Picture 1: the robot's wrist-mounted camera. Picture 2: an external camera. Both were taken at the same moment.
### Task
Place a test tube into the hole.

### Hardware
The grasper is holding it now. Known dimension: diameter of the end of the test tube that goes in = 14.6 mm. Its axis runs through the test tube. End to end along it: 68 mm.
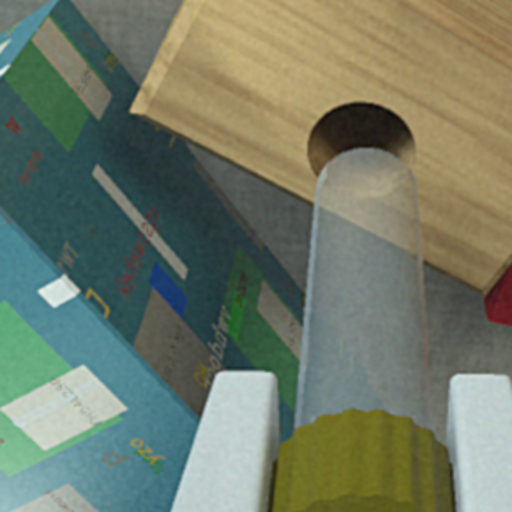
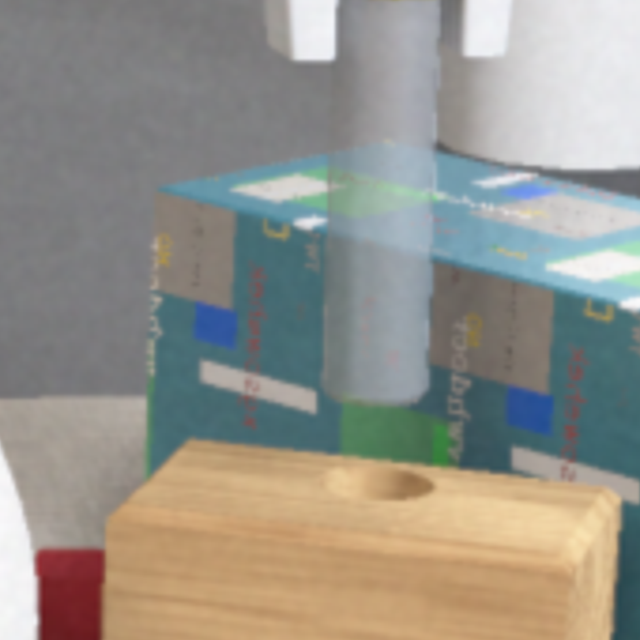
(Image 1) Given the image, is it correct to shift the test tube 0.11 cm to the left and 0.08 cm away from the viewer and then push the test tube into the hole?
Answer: Yes. It's already straight, so go ahead.
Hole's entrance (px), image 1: (361, 151)
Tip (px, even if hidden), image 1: (367, 190)
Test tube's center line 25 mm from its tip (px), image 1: (365, 291)
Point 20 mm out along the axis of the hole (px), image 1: (357, 219)
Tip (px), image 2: (374, 394)
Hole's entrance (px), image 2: (375, 483)
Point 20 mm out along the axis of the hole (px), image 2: (383, 345)
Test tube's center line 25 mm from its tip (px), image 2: (380, 218)
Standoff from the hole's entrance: 1.32 cm
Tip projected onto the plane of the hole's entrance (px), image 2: (369, 485)
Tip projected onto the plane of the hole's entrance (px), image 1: (369, 147)
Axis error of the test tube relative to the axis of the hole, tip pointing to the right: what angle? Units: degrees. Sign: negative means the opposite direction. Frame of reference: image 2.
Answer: 1
